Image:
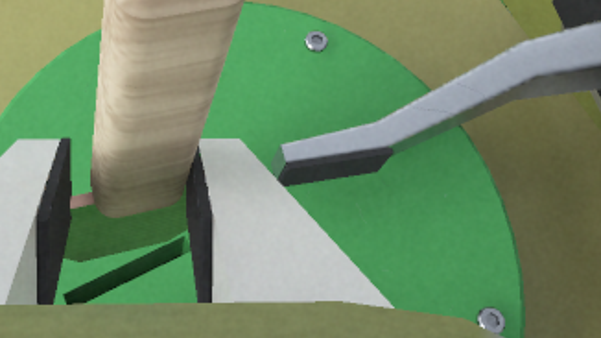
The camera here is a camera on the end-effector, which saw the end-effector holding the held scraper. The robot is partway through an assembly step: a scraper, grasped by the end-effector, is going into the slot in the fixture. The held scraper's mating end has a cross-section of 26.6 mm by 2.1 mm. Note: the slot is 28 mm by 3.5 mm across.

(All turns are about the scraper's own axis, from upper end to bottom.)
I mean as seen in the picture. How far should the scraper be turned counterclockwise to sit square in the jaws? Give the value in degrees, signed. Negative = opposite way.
-14
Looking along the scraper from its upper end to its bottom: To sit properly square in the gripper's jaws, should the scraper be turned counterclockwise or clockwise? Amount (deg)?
Clockwise, 14°
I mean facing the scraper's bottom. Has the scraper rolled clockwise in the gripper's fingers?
Yes
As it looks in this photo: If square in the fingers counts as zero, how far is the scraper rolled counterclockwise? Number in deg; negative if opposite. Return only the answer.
14
